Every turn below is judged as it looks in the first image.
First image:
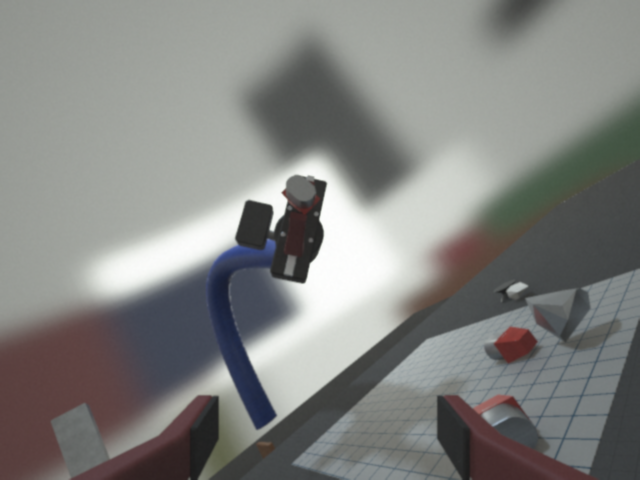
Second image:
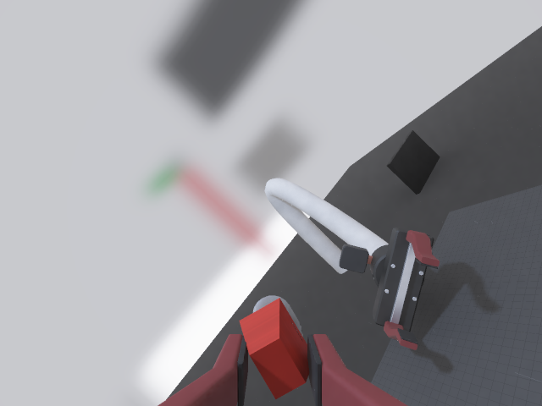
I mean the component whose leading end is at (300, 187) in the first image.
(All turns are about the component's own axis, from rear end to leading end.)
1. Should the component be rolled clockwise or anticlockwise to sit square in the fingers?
anticlockwise
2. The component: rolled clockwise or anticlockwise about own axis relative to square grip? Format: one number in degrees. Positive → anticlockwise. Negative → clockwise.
-30
